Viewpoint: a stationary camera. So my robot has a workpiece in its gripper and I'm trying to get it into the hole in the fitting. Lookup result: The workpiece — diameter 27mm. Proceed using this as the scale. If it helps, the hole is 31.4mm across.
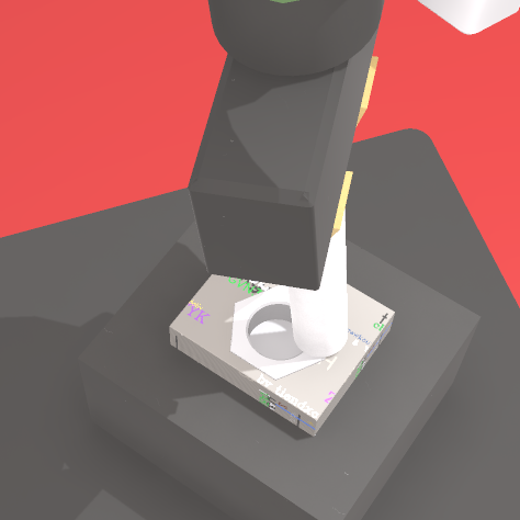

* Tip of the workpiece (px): (320, 332)
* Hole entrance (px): (279, 330)
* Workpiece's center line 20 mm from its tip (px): (319, 314)
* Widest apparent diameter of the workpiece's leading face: 54 px
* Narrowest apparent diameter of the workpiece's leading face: 48 px
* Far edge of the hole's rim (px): (283, 303)
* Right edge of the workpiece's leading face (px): (347, 335)
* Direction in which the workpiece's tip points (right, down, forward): [0.14, 0.49, 0.86]
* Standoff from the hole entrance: 1.7 mm
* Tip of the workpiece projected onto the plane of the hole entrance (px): (320, 334)
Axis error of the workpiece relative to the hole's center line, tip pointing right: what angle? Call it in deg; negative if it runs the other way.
6.3
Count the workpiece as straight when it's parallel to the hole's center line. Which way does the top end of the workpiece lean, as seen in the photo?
Left
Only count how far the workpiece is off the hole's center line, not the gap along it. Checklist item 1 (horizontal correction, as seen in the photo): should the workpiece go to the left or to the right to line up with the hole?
Left
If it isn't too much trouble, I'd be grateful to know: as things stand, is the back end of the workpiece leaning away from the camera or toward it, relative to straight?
Toward
